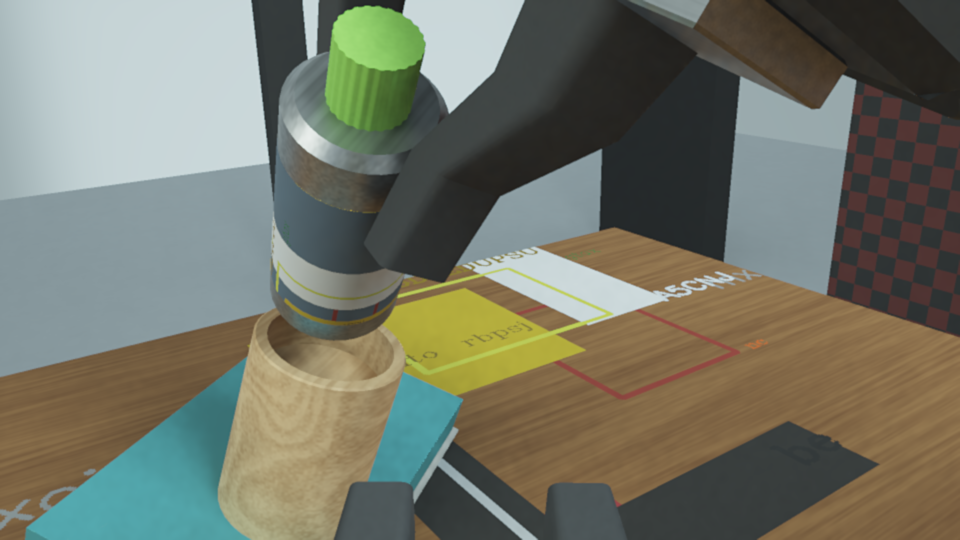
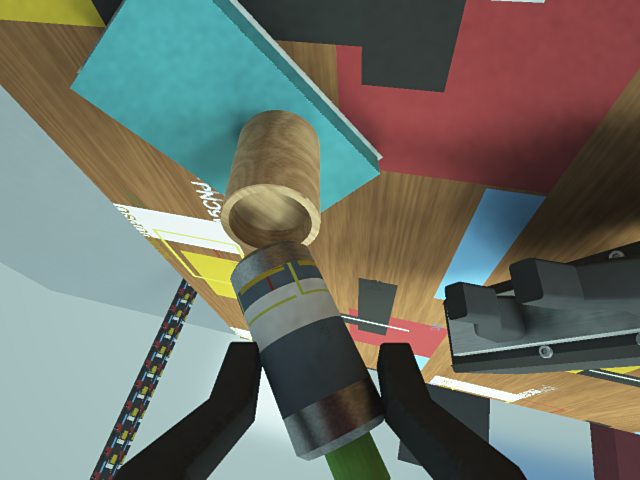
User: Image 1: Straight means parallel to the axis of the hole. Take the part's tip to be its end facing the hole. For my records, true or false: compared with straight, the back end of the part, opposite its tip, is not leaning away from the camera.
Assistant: True

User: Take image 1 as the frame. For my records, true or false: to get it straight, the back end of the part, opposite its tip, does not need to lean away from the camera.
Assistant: False

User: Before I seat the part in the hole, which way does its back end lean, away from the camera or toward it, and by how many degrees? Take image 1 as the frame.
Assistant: Toward the camera, by 30 degrees.

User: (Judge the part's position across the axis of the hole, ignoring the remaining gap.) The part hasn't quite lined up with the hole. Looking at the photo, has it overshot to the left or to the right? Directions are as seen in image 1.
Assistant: It has overshot to the left.

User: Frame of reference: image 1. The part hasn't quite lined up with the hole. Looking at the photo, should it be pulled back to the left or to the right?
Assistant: It should be pulled back to the right.

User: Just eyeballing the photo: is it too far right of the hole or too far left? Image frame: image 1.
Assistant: It's too far left.

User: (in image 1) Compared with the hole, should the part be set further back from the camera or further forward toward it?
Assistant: Further back

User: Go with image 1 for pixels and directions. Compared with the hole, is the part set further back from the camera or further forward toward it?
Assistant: Further forward

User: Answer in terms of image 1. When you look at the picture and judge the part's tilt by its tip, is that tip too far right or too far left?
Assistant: The tip is too far right.

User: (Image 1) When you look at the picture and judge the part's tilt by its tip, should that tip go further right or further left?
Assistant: The tip should go further left.

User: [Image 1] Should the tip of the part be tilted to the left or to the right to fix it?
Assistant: The tip should be tilted to the left.
